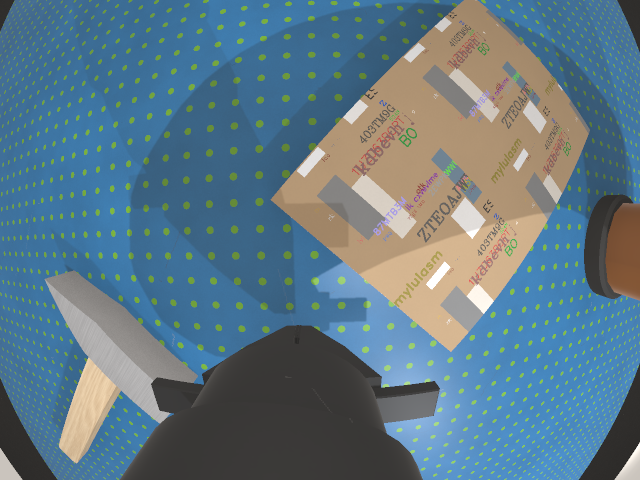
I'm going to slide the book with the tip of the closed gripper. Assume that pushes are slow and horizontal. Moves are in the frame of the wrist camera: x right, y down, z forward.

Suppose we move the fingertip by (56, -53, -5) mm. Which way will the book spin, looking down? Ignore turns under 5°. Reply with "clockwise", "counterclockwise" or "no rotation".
no rotation

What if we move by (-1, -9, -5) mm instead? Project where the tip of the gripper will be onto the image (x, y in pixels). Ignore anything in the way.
(297, 323)
